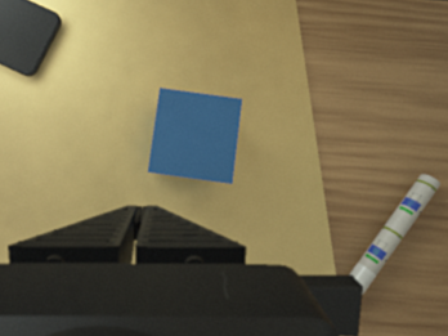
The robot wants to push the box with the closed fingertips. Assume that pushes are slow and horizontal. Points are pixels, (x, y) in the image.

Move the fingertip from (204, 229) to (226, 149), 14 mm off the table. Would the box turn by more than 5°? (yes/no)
yes
